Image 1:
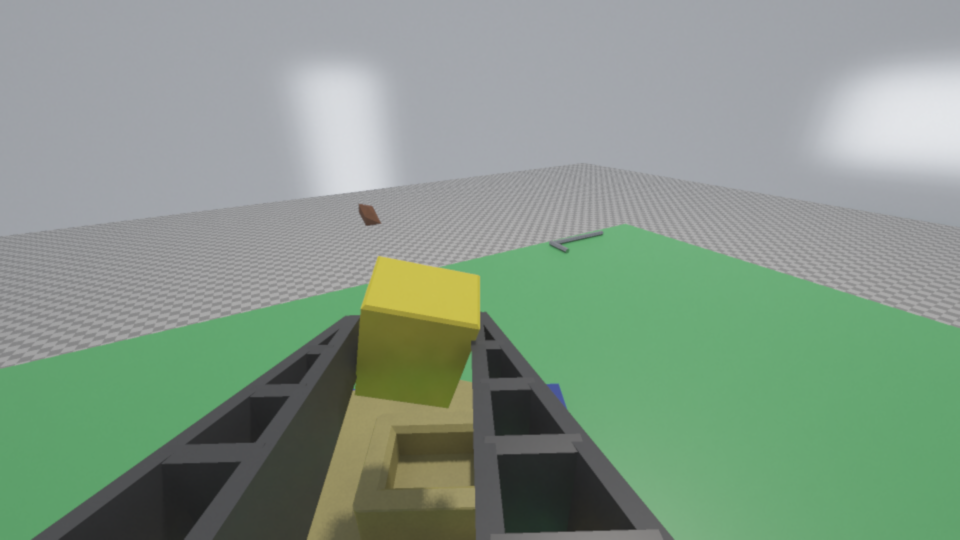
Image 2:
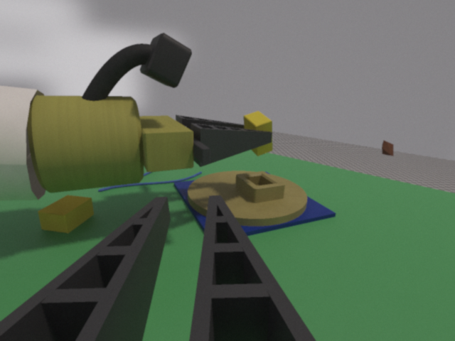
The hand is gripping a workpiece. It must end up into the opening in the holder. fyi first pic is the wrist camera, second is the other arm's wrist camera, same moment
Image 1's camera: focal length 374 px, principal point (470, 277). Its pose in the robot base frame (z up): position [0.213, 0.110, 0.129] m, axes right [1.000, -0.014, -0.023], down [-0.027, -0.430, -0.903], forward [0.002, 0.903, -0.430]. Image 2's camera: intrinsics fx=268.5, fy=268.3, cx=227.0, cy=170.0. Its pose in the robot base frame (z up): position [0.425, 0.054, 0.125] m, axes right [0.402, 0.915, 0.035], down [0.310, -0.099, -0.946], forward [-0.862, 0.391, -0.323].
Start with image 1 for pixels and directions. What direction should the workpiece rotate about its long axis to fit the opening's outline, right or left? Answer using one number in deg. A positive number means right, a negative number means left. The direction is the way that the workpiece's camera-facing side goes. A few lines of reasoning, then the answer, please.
Across its leading end, its midline runs from (364, 369) to (447, 381)
Matched to the opening, that would run from (364, 369) to (447, 381)
So it's rolled about 0°
=> 0

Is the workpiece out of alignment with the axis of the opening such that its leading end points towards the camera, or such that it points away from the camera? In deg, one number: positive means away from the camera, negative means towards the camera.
19

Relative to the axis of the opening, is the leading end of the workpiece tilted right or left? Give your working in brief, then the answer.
Leading end at (406, 375)
30 mm back along its center line: (423, 303)
If it were straight, that would be at (394, 279)
The difference has a component of 25.5 px right
At about 4.26 px/mm, that's 25.5 / 4.26 = 6.0 mm
Its top leans asin(6.0 / 30) = 12° that way, so its leading end points left
=> left

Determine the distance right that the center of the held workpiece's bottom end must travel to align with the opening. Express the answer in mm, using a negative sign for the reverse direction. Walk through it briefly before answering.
Leading end at (406, 375), opening at (433, 453)
Gap along the axis ≈ 32.0 mm
Pushed straight in, it lands at (416, 455)
Its miss has a component of 17.7 px left
Scale that way ≈ 3.2 px/mm
Offset = 17.7 / 3.2 = 5.5 mm
=> 5.5

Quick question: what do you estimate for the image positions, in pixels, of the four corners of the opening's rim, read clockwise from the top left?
(395, 429), (476, 427), (478, 481), (384, 484)

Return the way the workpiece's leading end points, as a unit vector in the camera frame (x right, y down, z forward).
[-0.24, 0.72, 0.65]

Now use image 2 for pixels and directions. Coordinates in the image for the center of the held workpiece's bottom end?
(258, 148)

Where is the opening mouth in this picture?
(259, 179)

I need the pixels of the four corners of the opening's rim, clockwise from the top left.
(244, 175), (261, 173), (275, 182), (257, 185)

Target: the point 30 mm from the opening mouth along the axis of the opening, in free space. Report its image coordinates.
(261, 151)

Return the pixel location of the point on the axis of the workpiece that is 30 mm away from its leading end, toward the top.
(257, 122)

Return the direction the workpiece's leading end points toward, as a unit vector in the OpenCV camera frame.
[0.12, 0.77, 0.63]

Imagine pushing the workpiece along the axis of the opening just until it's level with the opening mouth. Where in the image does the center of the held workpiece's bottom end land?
(256, 177)

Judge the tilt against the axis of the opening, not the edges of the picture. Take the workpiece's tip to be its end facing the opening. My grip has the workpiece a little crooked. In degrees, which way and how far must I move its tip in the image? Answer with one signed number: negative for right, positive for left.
6°

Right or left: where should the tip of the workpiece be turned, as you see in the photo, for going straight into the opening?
left
